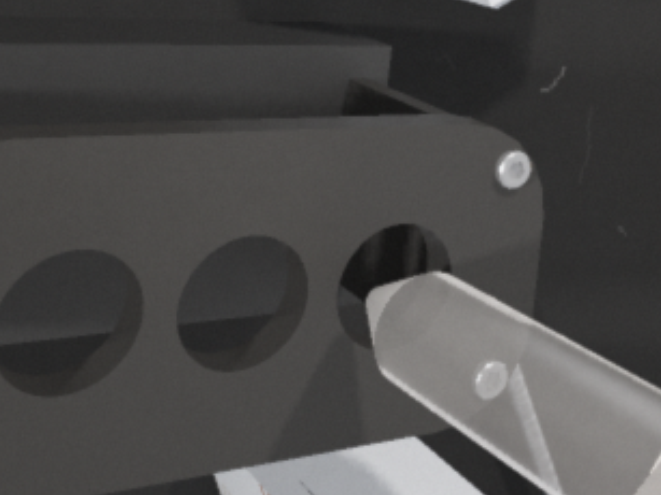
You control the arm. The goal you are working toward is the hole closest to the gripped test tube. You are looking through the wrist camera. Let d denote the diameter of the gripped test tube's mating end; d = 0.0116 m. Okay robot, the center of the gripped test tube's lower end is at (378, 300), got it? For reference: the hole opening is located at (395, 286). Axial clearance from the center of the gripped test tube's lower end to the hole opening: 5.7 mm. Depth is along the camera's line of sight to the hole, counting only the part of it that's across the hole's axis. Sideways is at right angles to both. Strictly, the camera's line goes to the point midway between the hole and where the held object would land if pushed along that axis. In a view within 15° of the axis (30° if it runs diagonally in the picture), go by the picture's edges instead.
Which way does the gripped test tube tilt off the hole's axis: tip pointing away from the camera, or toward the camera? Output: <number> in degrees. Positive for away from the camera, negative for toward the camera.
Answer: -1
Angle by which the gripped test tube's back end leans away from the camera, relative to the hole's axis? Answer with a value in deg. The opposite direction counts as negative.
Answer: +1
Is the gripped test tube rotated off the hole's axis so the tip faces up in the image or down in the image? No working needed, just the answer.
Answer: down
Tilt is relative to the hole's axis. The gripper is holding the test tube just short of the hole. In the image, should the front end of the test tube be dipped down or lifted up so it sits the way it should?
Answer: up
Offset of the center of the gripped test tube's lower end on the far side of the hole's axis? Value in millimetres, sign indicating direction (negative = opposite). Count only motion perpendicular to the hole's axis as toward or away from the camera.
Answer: -5
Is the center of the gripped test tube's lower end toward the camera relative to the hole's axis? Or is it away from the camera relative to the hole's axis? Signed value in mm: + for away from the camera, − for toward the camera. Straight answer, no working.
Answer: -5
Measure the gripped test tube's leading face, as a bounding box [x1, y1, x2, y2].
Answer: [366, 286, 390, 313]
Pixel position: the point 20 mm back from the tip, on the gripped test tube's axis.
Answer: (473, 359)
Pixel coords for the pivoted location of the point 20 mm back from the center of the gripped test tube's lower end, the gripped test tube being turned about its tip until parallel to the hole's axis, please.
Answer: (467, 363)
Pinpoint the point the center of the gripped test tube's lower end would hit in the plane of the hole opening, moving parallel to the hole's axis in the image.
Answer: (356, 284)
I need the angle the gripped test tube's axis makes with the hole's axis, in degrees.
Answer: 2°
